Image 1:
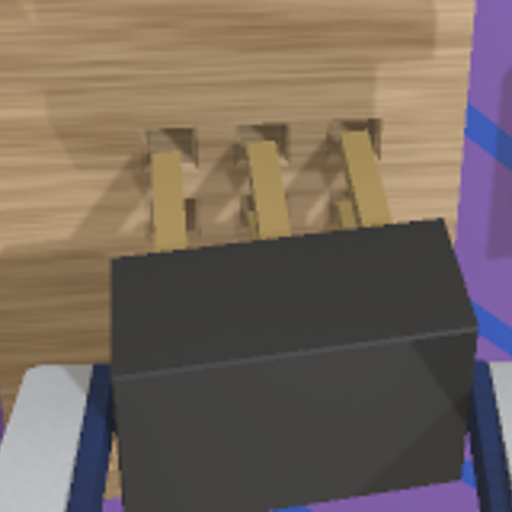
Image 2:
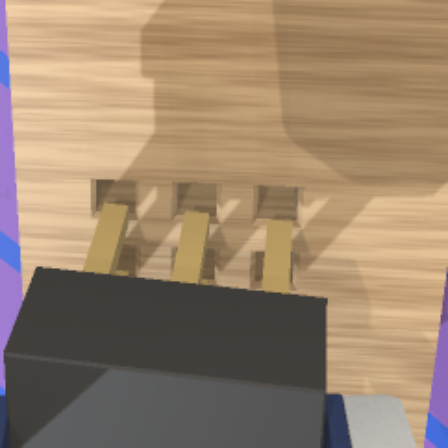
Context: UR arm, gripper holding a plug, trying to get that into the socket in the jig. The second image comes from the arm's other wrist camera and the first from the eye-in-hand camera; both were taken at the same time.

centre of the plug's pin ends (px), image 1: (261, 186)
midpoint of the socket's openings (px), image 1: (262, 180)
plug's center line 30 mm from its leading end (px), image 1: (294, 405)
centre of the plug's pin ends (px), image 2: (196, 255)
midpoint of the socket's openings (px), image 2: (195, 235)
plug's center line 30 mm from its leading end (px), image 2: (165, 431)
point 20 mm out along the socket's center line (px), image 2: (189, 344)
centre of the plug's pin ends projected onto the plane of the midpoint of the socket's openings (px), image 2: (197, 243)
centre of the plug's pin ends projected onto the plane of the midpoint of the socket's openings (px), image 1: (260, 172)
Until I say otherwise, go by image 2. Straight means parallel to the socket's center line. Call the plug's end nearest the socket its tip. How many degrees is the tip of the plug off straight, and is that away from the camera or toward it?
1.7°, away from the camera
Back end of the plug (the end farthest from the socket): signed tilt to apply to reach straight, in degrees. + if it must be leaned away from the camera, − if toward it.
1.7°
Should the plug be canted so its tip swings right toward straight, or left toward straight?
Left
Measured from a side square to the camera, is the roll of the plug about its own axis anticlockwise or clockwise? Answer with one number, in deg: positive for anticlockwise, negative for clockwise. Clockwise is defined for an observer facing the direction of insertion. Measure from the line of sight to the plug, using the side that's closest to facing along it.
+7.1
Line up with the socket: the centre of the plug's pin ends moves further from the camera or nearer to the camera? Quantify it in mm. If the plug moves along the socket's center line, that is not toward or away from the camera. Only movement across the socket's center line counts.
nearer, 1.5 mm
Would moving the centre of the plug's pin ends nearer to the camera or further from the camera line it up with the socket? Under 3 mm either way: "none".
none
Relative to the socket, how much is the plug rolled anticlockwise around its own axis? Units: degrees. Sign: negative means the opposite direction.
0.0
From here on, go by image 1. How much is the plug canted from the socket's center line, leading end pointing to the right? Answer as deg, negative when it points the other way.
-4.7
